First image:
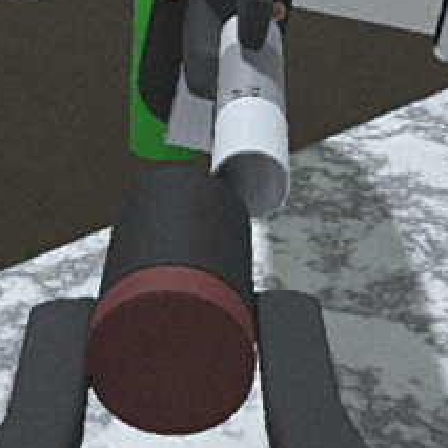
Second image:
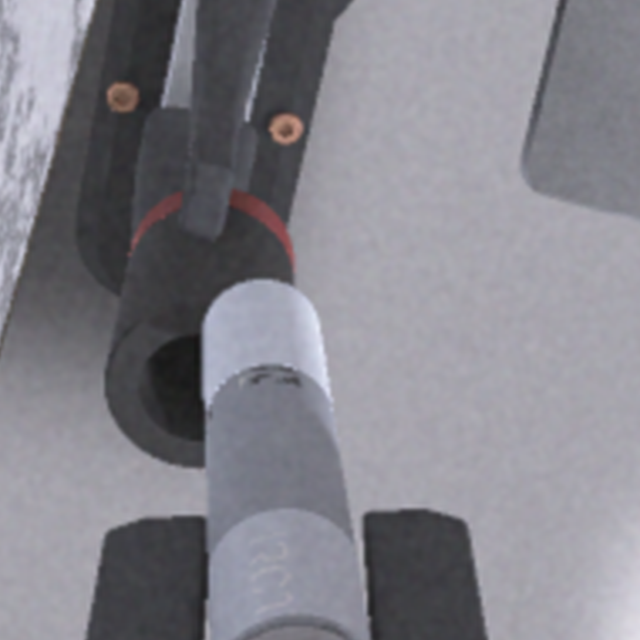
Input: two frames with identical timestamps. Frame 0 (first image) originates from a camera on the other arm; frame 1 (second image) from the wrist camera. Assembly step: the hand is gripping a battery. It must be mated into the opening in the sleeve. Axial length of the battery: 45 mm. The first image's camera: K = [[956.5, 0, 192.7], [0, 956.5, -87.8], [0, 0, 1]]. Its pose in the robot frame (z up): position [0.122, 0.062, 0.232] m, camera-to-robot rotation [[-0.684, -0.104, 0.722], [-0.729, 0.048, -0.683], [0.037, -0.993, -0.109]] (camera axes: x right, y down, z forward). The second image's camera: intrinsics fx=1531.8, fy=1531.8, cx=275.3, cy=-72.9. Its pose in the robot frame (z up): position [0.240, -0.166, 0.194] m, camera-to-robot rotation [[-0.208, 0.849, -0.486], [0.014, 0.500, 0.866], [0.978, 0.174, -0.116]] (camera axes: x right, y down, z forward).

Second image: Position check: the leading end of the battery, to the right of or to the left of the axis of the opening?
Right
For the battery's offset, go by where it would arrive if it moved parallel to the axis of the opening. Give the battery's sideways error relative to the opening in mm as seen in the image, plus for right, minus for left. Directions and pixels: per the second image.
+5 mm
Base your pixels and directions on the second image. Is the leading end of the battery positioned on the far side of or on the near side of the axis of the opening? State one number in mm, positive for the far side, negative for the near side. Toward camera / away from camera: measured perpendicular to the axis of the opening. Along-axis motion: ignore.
-8
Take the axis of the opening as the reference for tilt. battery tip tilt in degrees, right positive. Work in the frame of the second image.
-4
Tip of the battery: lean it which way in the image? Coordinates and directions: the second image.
Right
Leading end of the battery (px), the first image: [250, 186]
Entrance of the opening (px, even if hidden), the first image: [182, 227]
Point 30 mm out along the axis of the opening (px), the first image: [192, 120]
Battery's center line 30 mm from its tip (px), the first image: [250, 76]
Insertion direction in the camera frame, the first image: [-0.04, 0.25, -0.97]
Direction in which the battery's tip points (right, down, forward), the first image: [-0.06, 0.32, -0.95]
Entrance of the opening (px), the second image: [199, 388]
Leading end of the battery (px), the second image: [261, 330]
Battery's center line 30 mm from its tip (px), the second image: [281, 544]
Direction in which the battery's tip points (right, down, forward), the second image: [-0.06, -0.26, 0.96]
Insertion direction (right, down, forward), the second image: [0.01, -0.26, 0.96]
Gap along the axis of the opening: 3 mm
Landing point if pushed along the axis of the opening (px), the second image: [261, 313]
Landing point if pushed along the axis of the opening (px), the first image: [251, 198]
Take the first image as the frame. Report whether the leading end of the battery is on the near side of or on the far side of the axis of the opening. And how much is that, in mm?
Near side, 5 mm
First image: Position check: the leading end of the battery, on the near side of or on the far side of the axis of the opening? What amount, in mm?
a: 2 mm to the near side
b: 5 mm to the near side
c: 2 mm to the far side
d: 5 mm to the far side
b
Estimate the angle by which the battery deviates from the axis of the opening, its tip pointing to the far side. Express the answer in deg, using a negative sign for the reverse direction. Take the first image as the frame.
4
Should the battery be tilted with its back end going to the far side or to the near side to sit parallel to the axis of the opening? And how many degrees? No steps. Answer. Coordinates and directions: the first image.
Far side, 4°
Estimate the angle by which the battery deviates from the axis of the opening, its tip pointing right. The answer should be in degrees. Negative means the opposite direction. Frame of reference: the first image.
-1
